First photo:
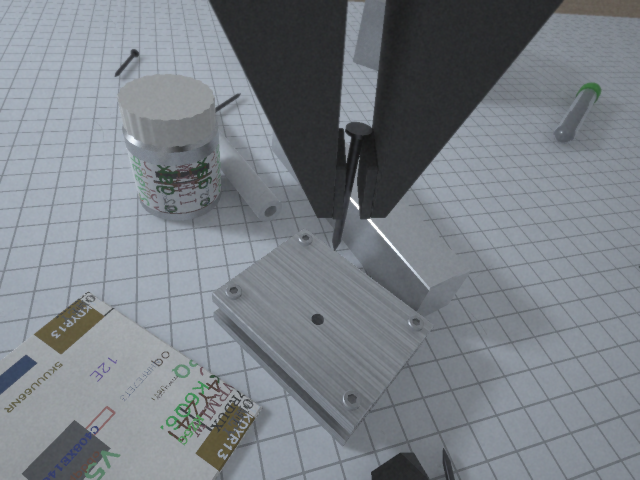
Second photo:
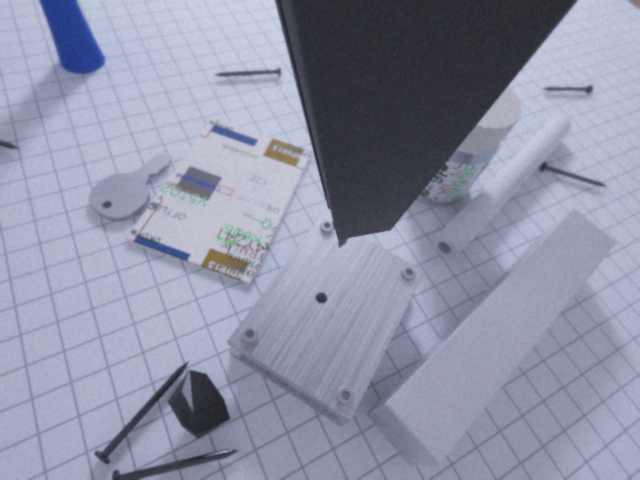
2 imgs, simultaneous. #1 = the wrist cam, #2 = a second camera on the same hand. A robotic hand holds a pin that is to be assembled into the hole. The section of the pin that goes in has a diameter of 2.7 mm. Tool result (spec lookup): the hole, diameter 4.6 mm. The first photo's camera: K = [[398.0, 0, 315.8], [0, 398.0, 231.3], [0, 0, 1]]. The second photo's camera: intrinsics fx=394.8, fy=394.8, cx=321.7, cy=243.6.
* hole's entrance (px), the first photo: [317, 319]
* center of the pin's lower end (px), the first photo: [334, 250]
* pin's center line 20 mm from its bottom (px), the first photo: [345, 194]
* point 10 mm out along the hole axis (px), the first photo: [321, 303]
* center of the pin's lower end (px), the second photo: [339, 247]
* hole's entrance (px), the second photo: [321, 297]
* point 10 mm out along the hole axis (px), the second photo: [325, 287]
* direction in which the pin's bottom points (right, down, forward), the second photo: [-0.21, 0.53, 0.83]
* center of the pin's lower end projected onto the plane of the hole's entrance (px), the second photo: [320, 296]
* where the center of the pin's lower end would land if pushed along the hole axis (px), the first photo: [316, 319]

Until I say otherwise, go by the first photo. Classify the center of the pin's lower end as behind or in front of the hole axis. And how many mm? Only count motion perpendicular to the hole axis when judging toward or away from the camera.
in front, 0.3 mm

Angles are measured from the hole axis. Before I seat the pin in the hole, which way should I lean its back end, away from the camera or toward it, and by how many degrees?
Toward the camera, by 3 degrees.

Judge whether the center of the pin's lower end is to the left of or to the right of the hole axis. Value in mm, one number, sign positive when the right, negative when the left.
-0.5

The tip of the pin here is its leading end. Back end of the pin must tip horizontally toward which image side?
Right

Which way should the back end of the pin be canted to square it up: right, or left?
It should be canted right.
